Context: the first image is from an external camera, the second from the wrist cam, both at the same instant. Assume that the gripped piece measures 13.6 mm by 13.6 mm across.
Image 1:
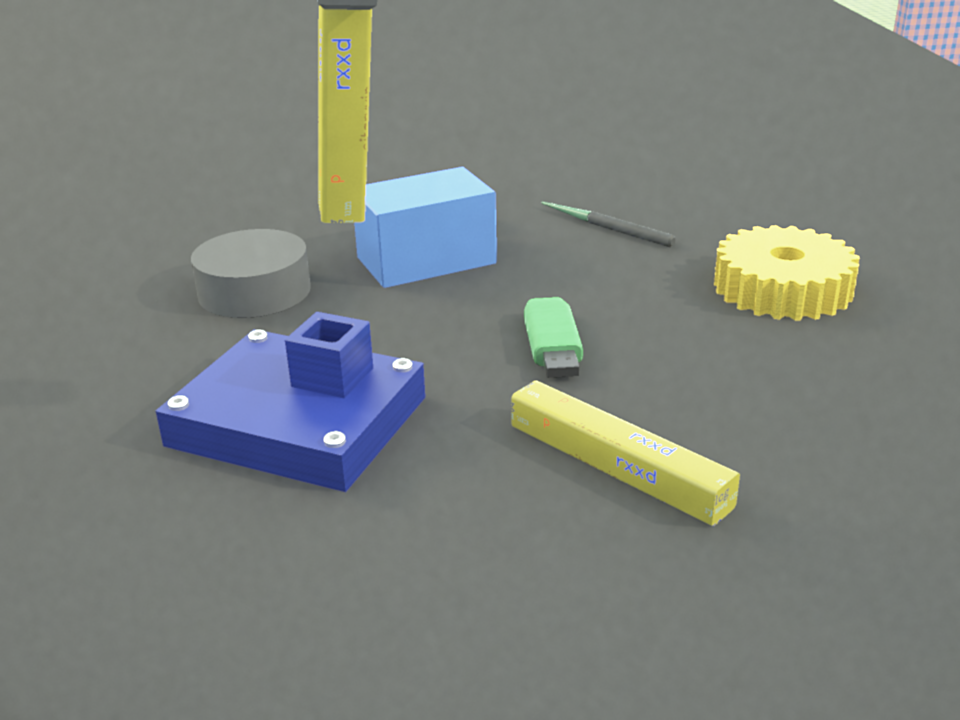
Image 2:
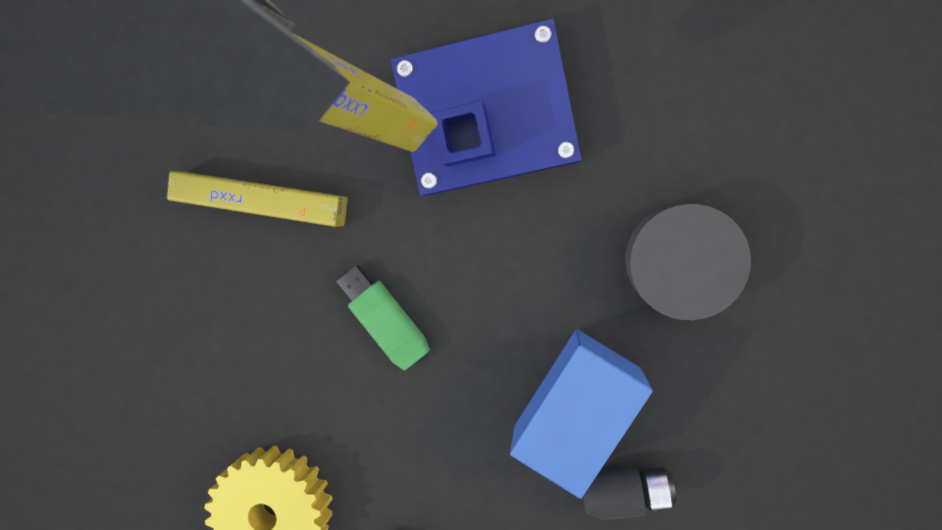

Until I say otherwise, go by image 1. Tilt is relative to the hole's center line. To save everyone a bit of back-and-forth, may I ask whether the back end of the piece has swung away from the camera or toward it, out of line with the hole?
Toward
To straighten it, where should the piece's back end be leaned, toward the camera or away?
It should be leaned away from the camera.
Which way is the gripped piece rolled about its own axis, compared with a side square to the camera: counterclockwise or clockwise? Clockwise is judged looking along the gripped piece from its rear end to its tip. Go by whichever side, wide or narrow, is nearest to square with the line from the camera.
counterclockwise
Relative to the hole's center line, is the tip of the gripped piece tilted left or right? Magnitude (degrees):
left, 5°
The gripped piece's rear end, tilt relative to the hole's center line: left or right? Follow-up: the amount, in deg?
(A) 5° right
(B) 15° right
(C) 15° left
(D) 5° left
A
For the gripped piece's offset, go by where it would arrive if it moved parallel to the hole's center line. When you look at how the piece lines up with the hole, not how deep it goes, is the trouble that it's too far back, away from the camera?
No
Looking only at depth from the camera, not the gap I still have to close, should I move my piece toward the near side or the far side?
Toward the far side.
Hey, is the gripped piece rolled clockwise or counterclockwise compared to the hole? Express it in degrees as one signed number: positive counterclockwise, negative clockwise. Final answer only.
34
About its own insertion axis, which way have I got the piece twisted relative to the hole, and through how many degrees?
Counterclockwise, through 34 degrees.
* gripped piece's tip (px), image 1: x=341, y=211
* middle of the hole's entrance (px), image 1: x=327, y=329
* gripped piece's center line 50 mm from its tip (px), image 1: x=344, y=61
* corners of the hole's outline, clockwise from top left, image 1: x=299, y=335, x=319, y=317, x=355, y=324, x=335, y=342
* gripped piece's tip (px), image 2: x=412, y=124
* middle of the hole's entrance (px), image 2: x=460, y=132
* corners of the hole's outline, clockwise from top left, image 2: x=440, y=119, x=474, y=111, x=481, y=145, x=447, y=153
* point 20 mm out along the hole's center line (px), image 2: x=453, y=126
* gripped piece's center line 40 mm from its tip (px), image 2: x=355, y=100
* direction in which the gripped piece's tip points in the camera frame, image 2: [0.30, -0.03, 0.95]
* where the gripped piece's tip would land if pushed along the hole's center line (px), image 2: x=436, y=137
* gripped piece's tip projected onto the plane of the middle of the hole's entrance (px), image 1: x=353, y=335
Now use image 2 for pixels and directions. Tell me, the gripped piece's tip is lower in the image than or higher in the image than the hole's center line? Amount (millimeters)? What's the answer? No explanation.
lower, 1.9 mm
